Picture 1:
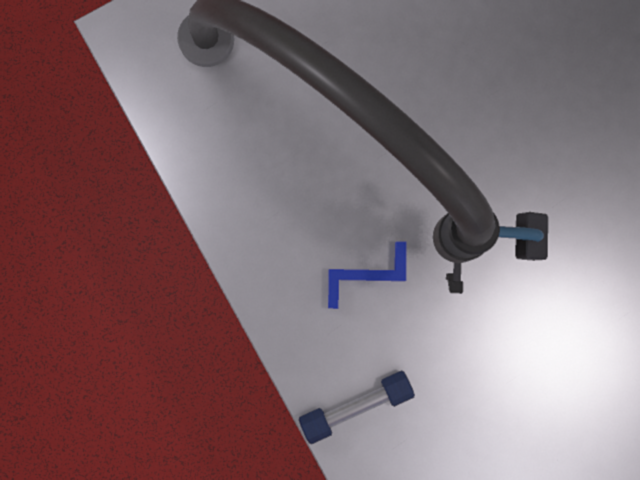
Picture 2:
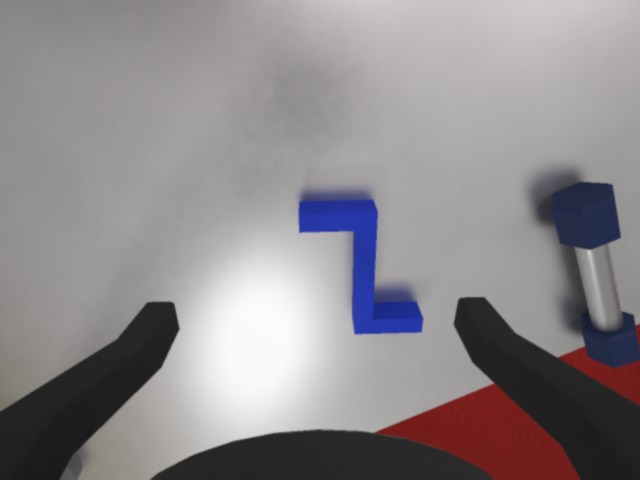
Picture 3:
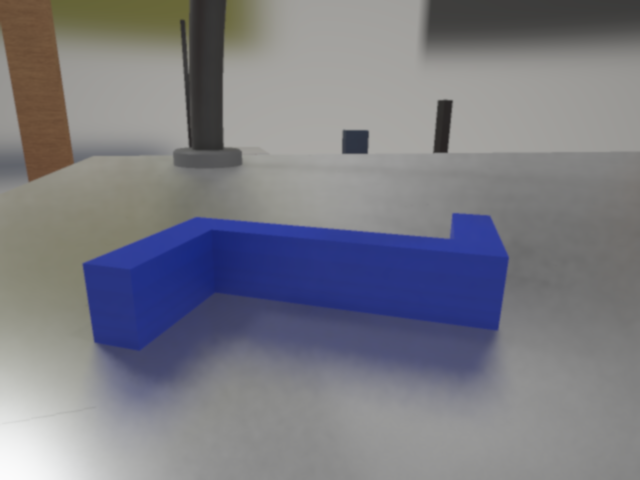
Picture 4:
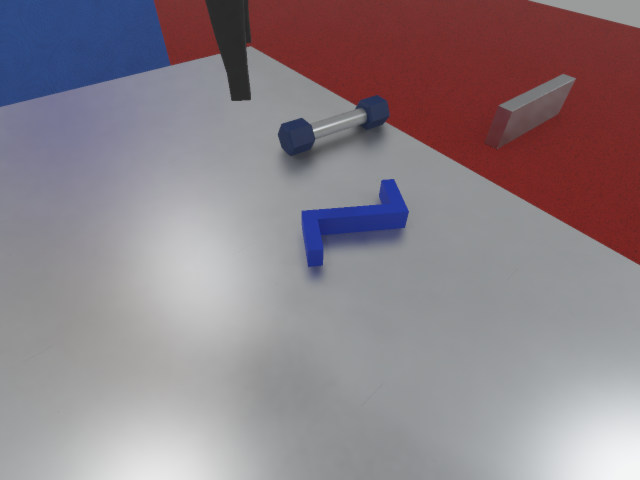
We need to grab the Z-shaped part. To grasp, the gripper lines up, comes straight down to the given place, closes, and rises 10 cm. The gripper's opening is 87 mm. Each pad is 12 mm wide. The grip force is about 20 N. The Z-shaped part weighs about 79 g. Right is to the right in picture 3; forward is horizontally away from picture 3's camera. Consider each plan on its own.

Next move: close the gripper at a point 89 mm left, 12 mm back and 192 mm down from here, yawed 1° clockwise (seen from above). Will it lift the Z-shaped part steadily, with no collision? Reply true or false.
true

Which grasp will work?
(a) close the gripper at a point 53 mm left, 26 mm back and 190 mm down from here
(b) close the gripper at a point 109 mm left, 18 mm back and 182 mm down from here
(b)

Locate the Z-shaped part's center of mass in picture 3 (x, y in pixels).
(329, 267)
